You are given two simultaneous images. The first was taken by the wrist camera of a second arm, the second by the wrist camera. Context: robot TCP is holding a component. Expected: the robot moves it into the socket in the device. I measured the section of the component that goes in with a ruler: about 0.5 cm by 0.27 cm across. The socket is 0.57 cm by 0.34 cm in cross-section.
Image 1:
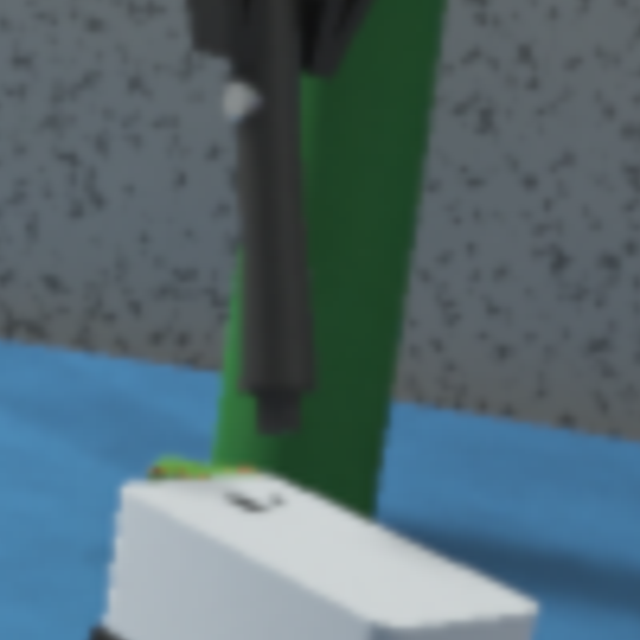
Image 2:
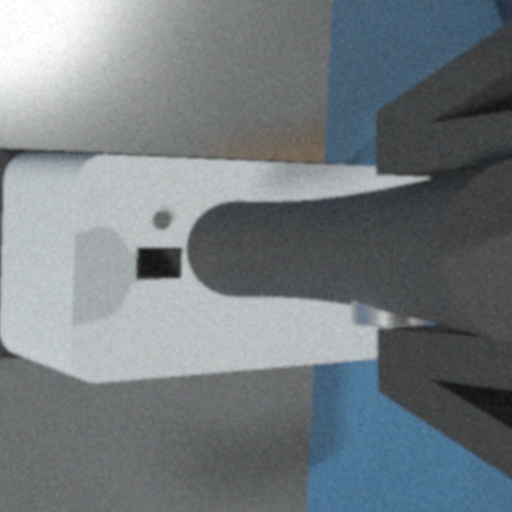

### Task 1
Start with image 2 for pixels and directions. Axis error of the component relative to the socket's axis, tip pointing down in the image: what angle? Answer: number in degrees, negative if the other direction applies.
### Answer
+2
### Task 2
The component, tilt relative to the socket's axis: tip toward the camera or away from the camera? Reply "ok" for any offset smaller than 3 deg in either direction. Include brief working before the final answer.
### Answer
If it were straight, the component would be seen about 37° from end-on
It's seen about 16° from end-on
Its tail end leans 37 - 16 = 21° toward the camera, so its tip points away from the camera
Answer: Away
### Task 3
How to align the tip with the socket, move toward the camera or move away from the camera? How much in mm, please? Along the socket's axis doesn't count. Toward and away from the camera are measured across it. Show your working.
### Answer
Image 2: tip at [223, 248], socket at [159, 263]
Image 1: tip at [279, 432], socket at [246, 504]
Let g be the gap along the axis, d the offset away from image 2's camera, and s the offset downward in image 2
s ≈ -2.4 mm
In image 2 it looks 5.9 mm out along the axis: 0.55 g + 0.84 d + 0.02 s = 5.9
In image 1 it looks 8.7 mm out along the axis: 0.96 g - 0.23 d - 0.14 s = 8.7
Solving: g = 9.0 mm, d = 1.2 mm
Answer: Toward, 1.2 mm
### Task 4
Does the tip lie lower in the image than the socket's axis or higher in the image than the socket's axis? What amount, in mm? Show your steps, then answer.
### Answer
Tip at [223, 248], socket at [159, 263]
Gap along the axis ≈ 9.0 mm
Pushed straight in, it lands at [172, 241]
Its miss has a component of 23.4 px up in the image
Scale that way ≈ 9.57 px/mm
Offset = 23.4 / 9.57 = 2.4 mm
Answer: Higher, 2.4 mm
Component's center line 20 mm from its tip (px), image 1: [273, 260]
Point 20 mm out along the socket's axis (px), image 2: [281, 284]
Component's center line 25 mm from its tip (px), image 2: [313, 249]
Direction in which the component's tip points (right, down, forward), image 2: [-0.21, 0.00, 0.98]
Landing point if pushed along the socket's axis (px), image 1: [269, 506]
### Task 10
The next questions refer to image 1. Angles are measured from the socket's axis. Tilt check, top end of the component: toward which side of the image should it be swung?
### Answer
Right
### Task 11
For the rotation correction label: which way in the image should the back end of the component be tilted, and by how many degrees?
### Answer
Right, 9°
